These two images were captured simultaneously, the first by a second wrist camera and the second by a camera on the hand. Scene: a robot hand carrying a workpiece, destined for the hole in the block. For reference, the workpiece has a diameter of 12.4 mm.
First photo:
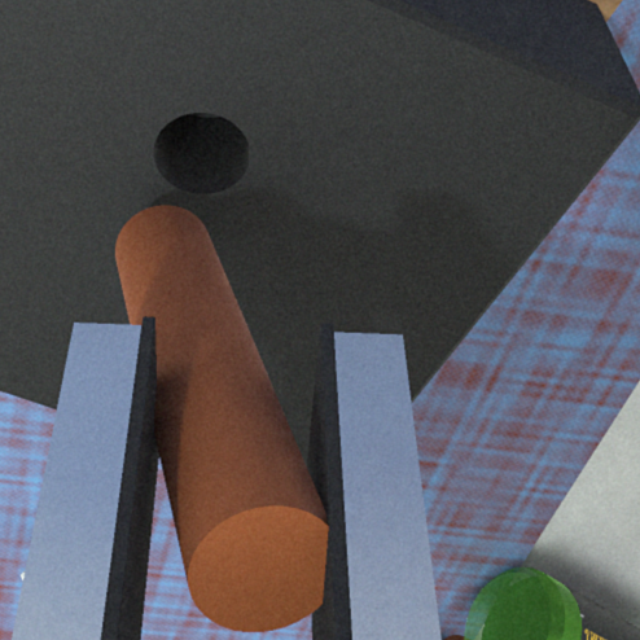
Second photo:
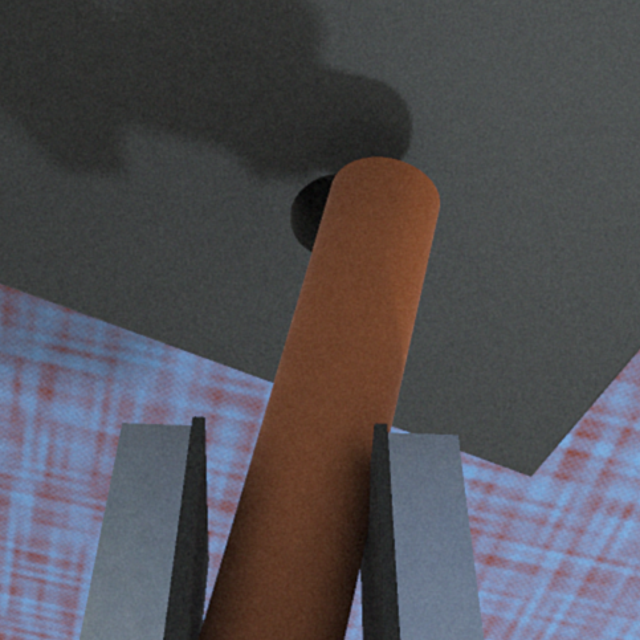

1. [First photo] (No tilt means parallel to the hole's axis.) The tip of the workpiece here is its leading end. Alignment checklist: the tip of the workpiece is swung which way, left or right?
left
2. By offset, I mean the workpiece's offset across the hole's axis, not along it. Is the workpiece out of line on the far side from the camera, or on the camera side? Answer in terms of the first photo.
On the far side from the camera, 9.1 mm.
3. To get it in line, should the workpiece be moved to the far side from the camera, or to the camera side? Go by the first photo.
To the camera side, 9.1 mm.
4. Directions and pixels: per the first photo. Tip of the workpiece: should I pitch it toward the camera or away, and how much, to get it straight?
Toward, 16°
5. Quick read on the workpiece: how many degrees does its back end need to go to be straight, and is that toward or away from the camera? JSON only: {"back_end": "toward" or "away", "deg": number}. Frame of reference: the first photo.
{"back_end": "away", "deg": 16}
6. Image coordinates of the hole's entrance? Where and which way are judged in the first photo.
[201, 154]
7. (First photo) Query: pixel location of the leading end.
[163, 250]
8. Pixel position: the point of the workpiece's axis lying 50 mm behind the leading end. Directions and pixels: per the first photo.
[233, 469]
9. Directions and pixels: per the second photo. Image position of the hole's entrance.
[340, 217]
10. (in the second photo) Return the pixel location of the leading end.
[385, 198]
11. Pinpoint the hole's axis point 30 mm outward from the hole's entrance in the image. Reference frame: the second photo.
[343, 373]
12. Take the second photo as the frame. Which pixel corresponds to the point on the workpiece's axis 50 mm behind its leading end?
[282, 596]
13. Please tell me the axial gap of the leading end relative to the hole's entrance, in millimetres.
9.3 mm
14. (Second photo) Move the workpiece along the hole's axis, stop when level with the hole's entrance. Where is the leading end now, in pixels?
[382, 156]
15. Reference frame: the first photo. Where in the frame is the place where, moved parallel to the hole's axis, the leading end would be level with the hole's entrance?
[168, 207]
